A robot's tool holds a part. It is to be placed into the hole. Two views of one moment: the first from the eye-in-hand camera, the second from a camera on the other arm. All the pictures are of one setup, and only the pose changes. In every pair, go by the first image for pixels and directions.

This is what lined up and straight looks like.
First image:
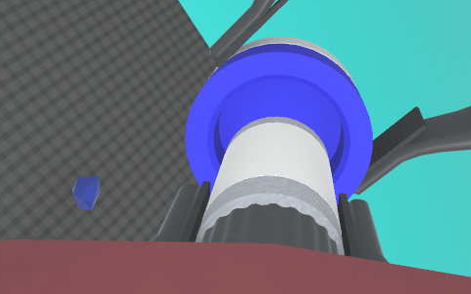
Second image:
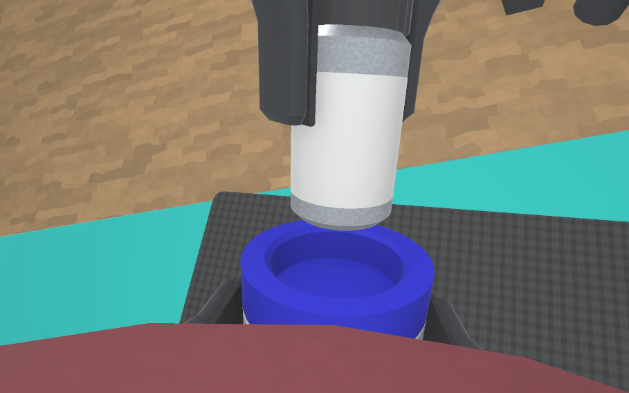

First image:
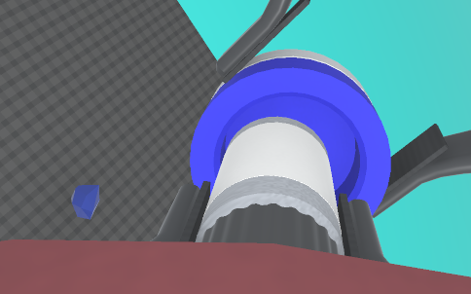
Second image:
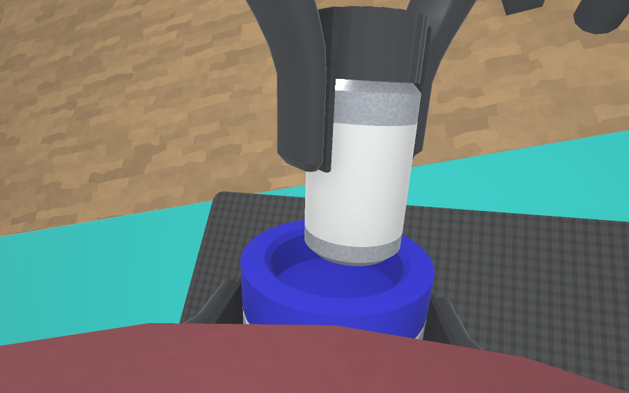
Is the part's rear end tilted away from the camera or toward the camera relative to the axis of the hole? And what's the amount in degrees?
0.0°
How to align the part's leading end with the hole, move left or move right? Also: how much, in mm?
right, 3.1 mm
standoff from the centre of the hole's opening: 2.5 mm
